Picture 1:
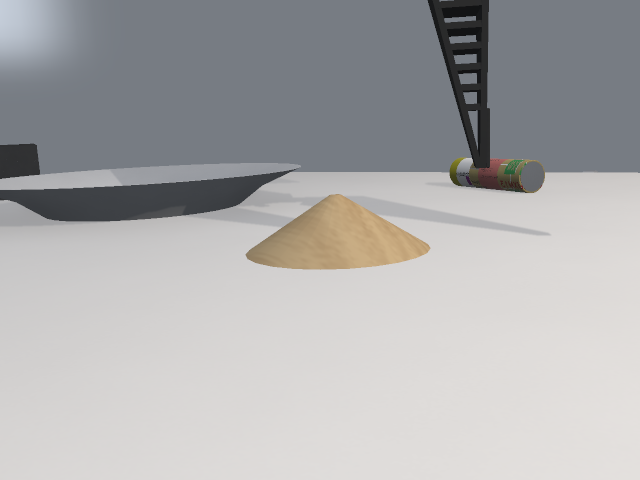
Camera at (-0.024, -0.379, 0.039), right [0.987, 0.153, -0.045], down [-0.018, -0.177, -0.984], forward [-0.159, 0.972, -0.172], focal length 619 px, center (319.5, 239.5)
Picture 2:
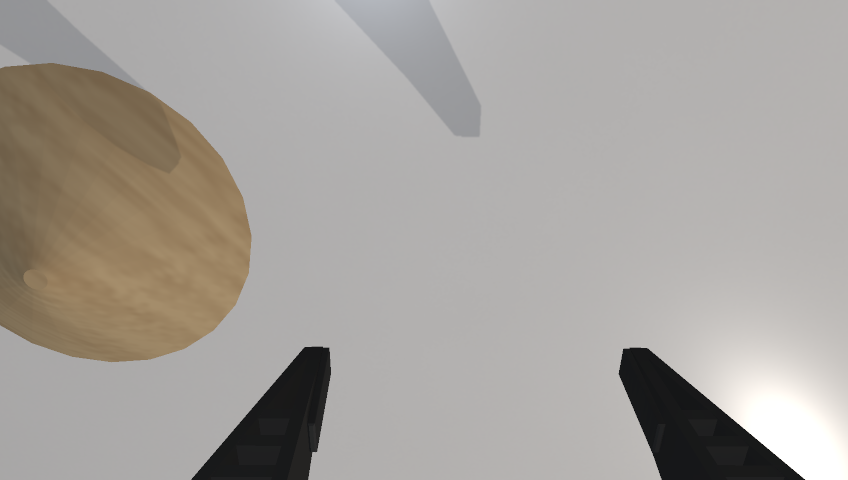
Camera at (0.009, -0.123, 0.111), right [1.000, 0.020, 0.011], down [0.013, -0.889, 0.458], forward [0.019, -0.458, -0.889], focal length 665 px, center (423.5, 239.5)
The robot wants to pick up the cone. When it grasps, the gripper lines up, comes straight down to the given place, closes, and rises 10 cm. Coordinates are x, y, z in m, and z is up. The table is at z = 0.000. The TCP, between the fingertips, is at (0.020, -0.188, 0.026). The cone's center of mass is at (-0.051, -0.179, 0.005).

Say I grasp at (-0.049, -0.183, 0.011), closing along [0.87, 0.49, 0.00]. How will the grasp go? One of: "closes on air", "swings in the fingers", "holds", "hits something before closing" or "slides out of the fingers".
slides out of the fingers
